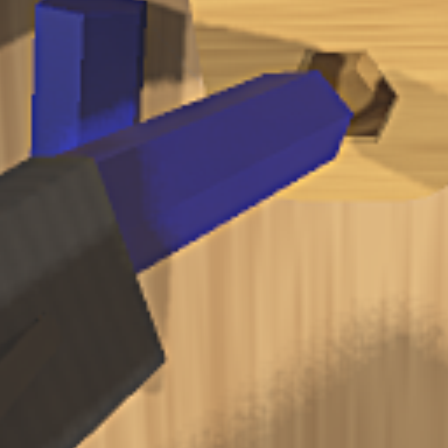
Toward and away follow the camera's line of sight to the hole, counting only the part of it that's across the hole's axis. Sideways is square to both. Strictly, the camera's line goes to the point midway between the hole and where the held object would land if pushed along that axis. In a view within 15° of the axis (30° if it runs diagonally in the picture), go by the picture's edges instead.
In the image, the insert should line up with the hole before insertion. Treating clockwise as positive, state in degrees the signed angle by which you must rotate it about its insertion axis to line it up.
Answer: +4°

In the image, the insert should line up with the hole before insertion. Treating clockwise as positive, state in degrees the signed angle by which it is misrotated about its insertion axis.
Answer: -4°

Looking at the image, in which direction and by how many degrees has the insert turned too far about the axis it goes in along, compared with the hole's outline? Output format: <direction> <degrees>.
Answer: counterclockwise 4
